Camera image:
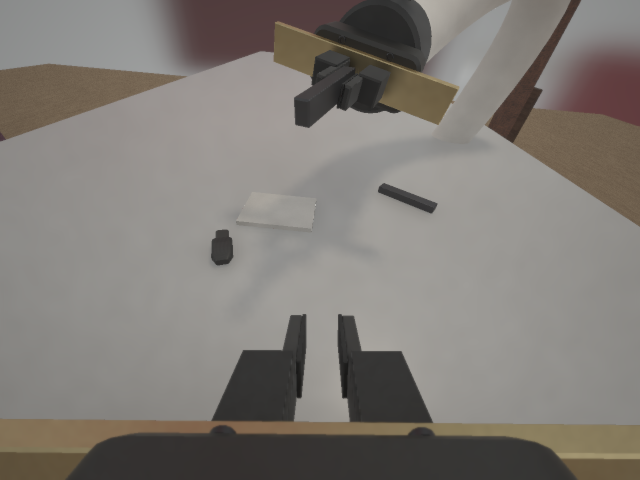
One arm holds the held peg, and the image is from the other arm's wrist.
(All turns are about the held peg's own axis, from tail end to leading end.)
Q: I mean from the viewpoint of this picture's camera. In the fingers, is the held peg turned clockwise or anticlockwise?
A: Anticlockwise
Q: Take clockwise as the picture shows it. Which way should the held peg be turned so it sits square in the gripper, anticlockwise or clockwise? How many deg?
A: 10 degrees clockwise
